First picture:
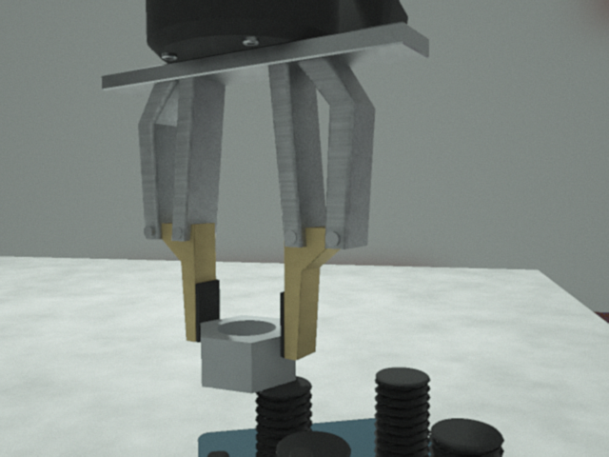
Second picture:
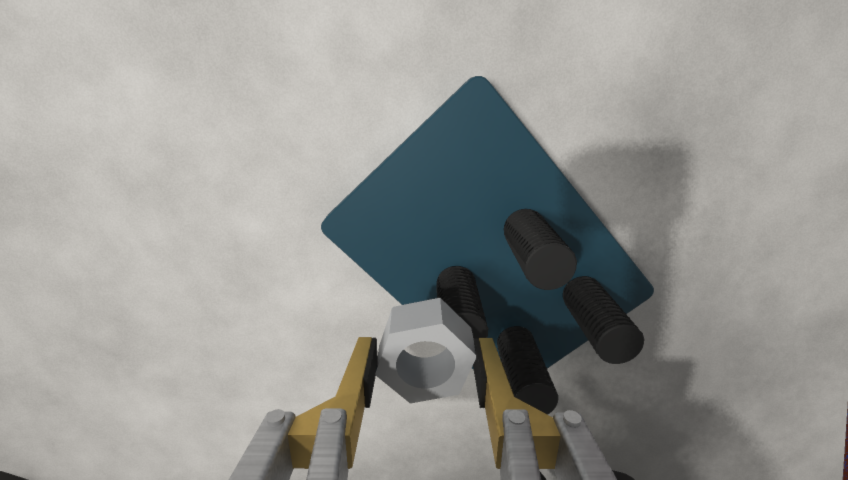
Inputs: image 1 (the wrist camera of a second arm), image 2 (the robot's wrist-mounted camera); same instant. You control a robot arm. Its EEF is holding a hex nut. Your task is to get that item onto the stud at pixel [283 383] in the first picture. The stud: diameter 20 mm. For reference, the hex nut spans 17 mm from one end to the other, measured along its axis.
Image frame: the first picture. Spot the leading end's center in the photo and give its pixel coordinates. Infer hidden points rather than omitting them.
(247, 374)
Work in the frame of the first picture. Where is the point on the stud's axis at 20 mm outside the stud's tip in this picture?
(283, 325)
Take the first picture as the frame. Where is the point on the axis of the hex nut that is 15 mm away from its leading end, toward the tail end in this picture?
(246, 333)
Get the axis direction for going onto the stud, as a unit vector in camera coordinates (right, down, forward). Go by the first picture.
[0.00, 1.00, 0.07]
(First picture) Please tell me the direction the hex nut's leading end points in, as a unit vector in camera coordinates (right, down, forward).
[0.00, 1.00, 0.09]
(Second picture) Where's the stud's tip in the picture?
(463, 334)
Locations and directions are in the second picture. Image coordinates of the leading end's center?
(424, 336)
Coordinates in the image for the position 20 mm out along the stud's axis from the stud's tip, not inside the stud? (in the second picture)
(469, 368)
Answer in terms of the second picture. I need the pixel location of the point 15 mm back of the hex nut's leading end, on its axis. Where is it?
(425, 361)
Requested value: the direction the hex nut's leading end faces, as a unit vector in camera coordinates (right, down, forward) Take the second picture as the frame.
[-0.03, -0.38, 0.92]
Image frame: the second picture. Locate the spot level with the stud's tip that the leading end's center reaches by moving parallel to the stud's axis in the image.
(424, 335)
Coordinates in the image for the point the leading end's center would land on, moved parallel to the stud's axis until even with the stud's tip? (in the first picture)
(247, 375)
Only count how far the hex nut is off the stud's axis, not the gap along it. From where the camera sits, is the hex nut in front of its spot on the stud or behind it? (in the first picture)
behind
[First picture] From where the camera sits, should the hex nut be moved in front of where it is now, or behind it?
in front
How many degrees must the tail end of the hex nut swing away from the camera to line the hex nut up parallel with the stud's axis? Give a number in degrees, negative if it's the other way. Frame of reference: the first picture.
1.3
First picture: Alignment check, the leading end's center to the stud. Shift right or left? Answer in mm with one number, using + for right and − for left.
13
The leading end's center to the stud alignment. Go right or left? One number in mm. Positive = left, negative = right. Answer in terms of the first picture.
-13
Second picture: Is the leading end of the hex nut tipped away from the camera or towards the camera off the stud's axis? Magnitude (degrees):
towards, 1.1 degrees
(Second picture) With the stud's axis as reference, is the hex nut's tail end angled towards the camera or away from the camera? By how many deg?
away, 1.1 degrees
